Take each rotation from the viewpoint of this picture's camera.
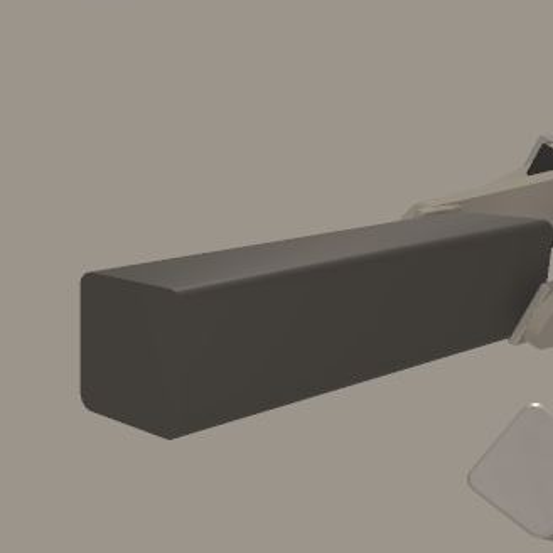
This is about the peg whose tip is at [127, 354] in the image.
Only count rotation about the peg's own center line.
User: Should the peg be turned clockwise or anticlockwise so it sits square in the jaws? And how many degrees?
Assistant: Clockwise, 23 degrees
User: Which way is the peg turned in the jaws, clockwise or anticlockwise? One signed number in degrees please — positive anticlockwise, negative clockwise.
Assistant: 23
